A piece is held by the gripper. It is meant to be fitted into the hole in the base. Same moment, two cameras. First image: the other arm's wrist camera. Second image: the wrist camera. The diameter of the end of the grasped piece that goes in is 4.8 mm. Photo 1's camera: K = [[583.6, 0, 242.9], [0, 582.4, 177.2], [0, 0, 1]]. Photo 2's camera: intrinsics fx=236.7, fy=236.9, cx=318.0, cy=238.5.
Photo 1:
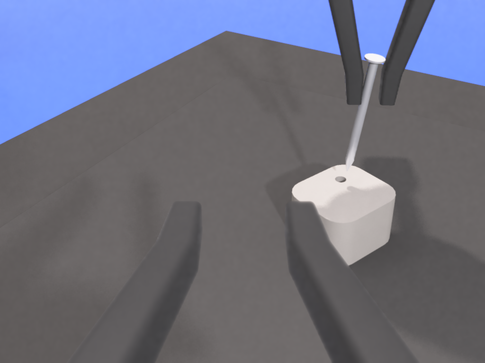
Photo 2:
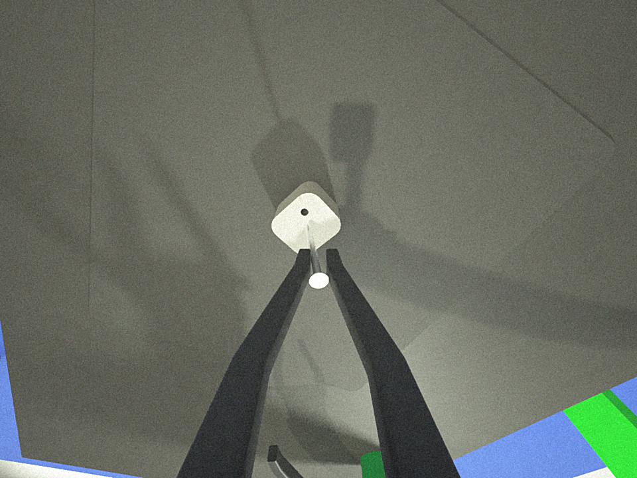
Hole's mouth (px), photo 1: (340, 179)
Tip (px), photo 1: (346, 170)
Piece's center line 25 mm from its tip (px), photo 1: (356, 132)
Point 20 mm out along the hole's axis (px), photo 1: (342, 150)
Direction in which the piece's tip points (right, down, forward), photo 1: [-0.11, 0.82, 0.56]
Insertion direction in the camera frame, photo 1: [0.03, 0.83, 0.55]
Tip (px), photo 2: (307, 224)
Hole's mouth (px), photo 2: (304, 212)
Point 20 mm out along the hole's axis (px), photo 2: (303, 223)
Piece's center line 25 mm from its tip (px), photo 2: (310, 240)
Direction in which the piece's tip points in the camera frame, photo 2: [-0.13, -0.50, 0.86]
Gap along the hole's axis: 10.0 mm
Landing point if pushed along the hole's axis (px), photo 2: (307, 219)
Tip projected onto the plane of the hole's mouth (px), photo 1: (345, 185)
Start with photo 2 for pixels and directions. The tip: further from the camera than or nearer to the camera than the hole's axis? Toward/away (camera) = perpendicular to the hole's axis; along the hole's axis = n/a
Further
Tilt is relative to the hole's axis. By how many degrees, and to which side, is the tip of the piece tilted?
8° to the left
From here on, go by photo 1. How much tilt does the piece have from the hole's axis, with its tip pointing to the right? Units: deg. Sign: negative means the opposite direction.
-8
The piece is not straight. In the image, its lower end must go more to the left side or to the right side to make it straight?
right
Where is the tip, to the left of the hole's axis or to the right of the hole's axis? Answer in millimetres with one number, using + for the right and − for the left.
3.1
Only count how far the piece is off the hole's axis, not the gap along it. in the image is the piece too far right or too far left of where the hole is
too far right
